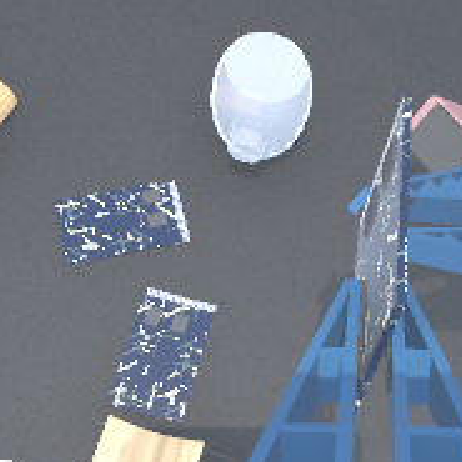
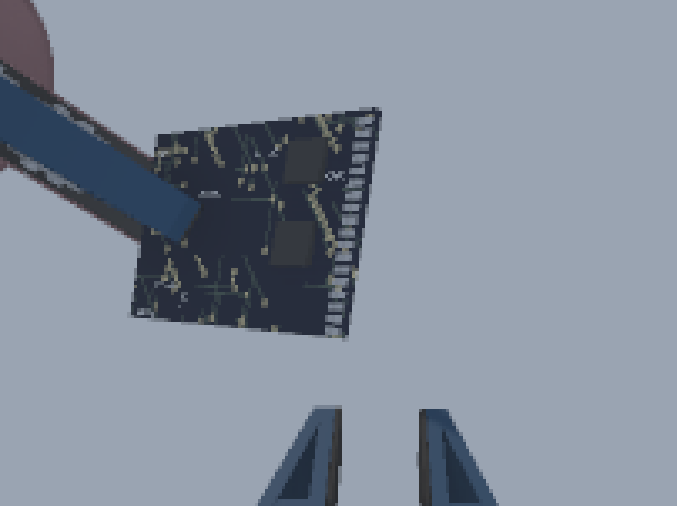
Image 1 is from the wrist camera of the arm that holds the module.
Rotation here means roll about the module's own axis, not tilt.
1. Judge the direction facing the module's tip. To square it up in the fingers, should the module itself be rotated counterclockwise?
No
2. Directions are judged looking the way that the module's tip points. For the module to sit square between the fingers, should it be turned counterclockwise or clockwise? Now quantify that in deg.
15° counterclockwise
